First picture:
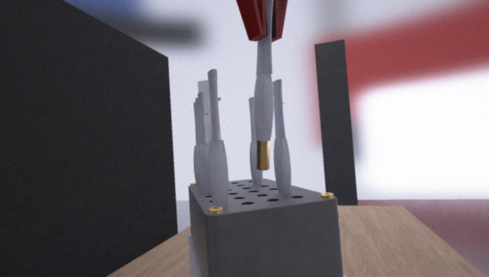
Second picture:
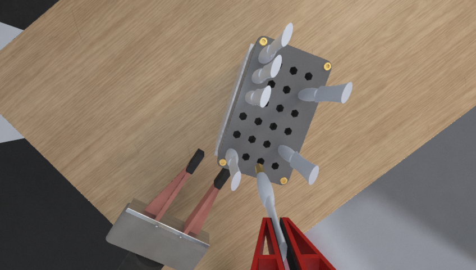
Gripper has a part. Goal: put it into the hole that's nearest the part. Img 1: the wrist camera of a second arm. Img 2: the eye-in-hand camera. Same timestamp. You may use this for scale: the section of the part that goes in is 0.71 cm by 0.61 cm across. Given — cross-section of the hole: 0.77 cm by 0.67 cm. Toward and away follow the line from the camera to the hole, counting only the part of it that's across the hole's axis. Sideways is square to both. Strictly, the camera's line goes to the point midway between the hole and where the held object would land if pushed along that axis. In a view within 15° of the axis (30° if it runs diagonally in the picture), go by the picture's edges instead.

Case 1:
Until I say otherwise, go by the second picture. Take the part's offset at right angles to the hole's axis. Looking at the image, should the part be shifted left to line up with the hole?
No

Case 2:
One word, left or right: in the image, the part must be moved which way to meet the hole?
right

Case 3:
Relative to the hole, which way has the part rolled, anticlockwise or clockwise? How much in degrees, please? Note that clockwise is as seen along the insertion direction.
Hard to tell from this view: probably between 1° clockwise and 31° anticlockwise. A closer look or another angle would help.

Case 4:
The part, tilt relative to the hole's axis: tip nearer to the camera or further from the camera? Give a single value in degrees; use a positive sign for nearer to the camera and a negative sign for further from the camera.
7

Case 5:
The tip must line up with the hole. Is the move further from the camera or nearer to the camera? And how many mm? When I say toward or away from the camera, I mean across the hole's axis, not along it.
Further, 3.2 mm
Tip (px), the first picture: (263, 169)
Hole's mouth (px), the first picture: (273, 200)
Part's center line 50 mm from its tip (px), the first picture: (263, 75)
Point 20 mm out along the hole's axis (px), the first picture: (270, 163)
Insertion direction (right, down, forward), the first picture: [0.07, 1.00, -0.04]
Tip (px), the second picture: (258, 166)
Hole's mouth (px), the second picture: (260, 161)
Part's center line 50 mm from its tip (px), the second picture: (268, 203)
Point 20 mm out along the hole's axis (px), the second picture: (264, 168)
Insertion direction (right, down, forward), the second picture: [-0.08, -0.16, 0.98]
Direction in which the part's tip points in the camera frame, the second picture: [-0.04, -0.33, 0.94]
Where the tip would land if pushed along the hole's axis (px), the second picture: (255, 160)
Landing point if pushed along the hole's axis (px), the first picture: (265, 201)

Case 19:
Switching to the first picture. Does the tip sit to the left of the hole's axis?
Yes

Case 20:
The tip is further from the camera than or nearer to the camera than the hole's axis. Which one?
Nearer

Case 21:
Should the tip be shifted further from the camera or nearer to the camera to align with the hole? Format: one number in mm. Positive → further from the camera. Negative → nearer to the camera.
2.6
